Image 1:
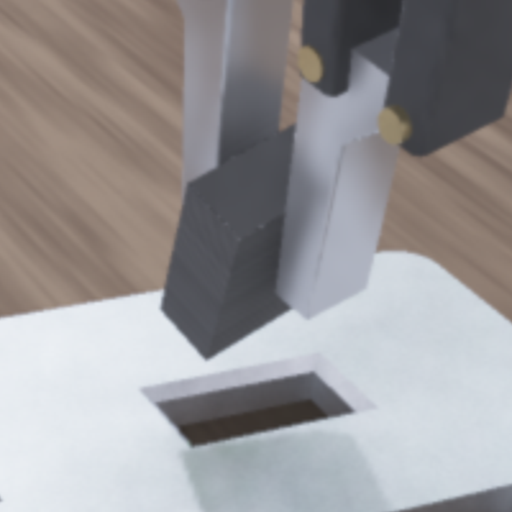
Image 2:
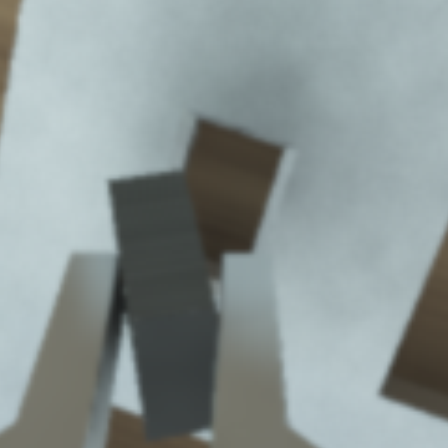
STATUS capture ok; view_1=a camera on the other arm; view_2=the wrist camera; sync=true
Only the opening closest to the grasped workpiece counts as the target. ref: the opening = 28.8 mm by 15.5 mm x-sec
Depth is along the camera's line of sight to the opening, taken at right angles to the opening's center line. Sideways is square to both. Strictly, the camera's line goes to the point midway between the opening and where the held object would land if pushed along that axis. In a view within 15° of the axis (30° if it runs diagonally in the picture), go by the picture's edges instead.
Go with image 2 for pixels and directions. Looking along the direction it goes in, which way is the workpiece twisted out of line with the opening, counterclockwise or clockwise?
It's twisted 16° counterclockwise out of line.

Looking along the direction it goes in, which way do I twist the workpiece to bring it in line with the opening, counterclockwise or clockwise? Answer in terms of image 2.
Twist it 16° clockwise.

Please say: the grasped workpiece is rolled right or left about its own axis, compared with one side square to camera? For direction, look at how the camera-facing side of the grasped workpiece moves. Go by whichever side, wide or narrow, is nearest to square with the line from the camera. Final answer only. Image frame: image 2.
Right

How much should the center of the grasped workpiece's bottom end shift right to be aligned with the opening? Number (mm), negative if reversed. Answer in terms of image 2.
+7

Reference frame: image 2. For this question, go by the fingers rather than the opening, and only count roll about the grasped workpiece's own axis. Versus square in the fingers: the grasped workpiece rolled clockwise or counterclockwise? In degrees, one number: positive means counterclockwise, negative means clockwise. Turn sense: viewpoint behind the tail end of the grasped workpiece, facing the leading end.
+1

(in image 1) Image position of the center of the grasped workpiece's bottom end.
(243, 299)

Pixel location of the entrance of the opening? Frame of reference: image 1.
(258, 398)

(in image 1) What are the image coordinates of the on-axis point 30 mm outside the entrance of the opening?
(271, 218)

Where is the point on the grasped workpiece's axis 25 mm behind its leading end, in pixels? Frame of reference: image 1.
(273, 194)

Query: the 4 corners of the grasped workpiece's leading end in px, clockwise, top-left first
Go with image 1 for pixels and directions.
(159, 309), (279, 239), (326, 289), (206, 362)

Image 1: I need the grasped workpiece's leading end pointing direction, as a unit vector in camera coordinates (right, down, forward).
[-0.16, 0.41, 0.90]

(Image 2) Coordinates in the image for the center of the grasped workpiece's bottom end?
(152, 236)

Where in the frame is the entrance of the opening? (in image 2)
(216, 211)

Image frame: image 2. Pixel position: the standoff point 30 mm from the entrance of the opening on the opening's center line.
(162, 306)

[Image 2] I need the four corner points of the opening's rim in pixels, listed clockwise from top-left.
(192, 121), (282, 153), (238, 295), (154, 264)

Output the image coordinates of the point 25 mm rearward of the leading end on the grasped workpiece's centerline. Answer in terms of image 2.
(175, 352)

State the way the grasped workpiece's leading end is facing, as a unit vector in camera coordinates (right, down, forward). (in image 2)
[-0.20, -0.62, 0.76]

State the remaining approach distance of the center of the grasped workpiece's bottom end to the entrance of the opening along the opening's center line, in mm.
14 mm

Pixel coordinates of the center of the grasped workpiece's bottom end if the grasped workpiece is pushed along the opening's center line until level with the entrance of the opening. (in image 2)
(177, 197)

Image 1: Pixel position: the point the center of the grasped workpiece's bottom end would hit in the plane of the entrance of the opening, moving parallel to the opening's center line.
(238, 377)

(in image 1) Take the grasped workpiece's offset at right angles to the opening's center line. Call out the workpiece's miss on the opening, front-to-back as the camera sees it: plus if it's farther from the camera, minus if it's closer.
+6 mm

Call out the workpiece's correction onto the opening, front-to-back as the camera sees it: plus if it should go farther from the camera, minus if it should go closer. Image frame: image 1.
-6 mm

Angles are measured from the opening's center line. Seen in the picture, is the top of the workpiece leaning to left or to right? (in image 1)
right

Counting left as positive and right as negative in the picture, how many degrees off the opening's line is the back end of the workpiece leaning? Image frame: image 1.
-8°
